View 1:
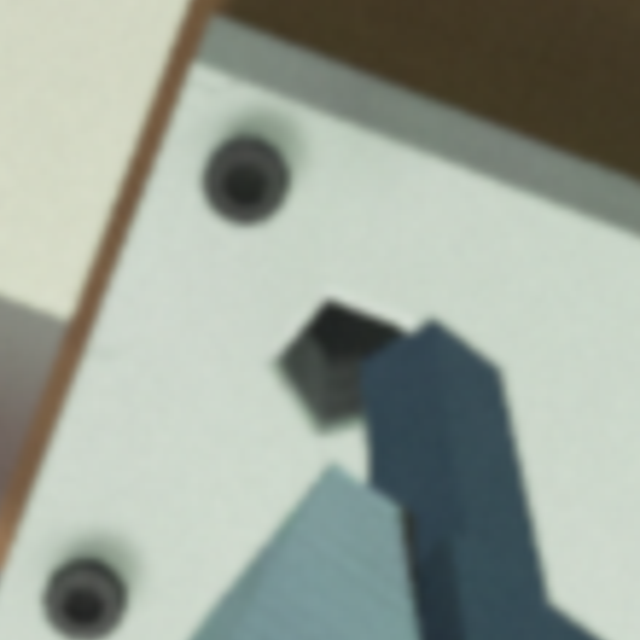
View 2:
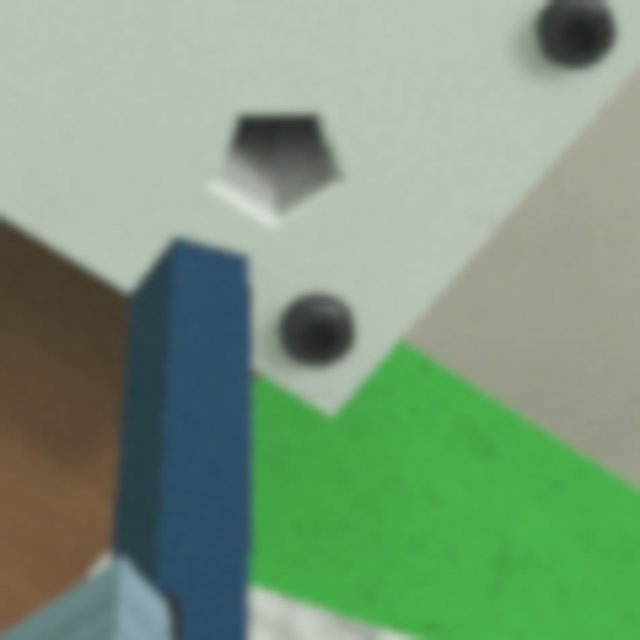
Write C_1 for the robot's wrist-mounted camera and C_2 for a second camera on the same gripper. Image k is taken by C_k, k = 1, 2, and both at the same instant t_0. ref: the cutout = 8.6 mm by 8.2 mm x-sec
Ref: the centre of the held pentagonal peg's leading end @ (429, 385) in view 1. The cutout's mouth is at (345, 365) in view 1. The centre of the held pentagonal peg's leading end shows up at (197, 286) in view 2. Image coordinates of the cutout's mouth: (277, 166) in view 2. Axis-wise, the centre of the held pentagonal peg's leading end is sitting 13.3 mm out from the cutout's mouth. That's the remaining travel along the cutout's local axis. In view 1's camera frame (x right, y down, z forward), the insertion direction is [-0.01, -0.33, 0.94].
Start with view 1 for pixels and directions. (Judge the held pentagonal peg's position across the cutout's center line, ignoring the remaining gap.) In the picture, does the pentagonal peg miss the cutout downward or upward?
It misses upward in the picture.

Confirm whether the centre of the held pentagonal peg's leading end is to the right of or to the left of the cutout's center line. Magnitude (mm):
right, 5.3 mm

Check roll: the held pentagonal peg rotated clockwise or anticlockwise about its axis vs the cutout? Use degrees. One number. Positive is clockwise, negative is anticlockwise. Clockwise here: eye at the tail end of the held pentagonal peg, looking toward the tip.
17

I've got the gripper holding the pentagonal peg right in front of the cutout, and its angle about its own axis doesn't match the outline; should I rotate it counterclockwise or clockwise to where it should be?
Rotate it 17° counterclockwise.

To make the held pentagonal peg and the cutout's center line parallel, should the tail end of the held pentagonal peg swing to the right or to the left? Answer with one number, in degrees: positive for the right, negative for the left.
-2

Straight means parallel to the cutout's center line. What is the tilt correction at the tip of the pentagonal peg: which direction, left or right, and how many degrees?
Right, 2°

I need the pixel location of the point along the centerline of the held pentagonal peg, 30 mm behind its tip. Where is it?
(452, 557)

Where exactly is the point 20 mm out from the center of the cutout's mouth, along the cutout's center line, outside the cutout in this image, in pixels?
(338, 457)

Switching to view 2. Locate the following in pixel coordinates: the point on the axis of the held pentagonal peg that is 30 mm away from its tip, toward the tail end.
(186, 574)

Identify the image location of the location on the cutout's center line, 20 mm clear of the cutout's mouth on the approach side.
(288, 330)

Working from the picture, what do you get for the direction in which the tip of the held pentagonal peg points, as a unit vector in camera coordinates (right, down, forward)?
[0.01, -0.34, 0.94]

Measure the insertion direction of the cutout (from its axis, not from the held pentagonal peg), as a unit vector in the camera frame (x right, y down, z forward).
[-0.02, -0.36, 0.93]

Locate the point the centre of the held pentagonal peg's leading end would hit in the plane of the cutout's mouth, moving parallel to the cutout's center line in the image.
(195, 180)

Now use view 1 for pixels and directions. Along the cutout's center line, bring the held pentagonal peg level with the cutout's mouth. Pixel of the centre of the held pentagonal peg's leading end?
(429, 327)
